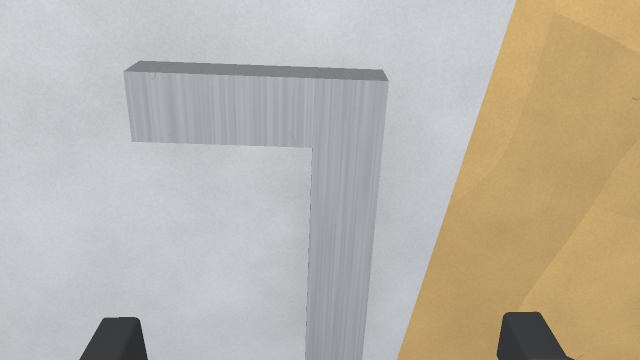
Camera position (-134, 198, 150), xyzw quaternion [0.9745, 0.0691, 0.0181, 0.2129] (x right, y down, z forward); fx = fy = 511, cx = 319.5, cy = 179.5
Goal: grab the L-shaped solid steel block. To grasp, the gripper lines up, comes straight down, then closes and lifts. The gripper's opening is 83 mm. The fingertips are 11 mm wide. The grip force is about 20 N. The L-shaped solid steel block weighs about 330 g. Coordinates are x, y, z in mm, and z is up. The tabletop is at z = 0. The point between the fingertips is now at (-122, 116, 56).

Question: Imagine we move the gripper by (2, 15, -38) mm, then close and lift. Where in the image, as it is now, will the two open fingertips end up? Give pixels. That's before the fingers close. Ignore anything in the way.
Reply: (193, 208) and (480, 204)

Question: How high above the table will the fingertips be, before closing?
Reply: 19 mm

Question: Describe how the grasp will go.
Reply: The fingers miss it, and close on air.

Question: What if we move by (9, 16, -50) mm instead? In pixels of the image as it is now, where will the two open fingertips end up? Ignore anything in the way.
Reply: (223, 190) and (491, 186)

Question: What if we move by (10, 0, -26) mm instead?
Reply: (207, 279) and (502, 275)
